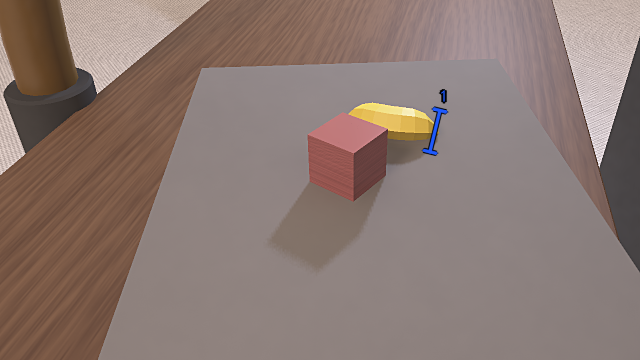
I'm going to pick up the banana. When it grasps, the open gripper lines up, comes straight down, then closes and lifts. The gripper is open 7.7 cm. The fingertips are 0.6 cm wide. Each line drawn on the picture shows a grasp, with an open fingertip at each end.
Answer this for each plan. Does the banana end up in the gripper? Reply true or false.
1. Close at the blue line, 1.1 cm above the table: false
